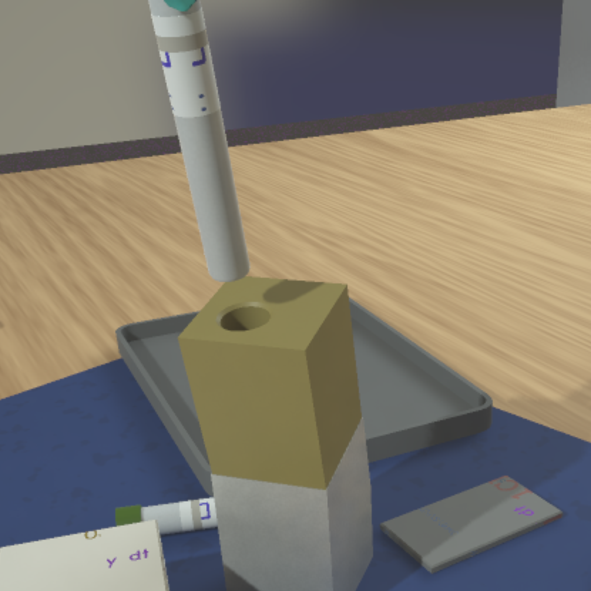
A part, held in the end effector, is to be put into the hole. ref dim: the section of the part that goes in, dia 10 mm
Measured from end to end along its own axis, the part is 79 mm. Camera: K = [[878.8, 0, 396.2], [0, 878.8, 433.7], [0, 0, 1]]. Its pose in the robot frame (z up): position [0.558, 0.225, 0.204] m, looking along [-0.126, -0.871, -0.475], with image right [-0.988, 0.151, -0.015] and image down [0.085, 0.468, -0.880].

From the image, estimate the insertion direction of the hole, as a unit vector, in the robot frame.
[-0.07, -0.16, -0.98]

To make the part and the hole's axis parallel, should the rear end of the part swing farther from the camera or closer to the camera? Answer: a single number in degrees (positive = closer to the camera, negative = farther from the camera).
0

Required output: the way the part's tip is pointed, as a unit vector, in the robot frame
[-0.08, -0.16, -0.98]

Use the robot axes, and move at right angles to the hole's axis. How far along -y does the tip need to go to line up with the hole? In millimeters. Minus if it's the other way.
-0.1
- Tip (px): (230, 272)
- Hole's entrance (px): (244, 316)
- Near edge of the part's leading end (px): (231, 281)
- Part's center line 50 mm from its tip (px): (185, 55)
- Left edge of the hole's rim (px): (219, 320)
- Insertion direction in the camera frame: [0.06, 0.78, 0.62]
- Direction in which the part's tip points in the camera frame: [0.07, 0.78, 0.62]
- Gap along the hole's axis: 12.2 mm
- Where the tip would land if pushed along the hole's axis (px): (239, 316)
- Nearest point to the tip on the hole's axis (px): (236, 272)
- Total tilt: 0°
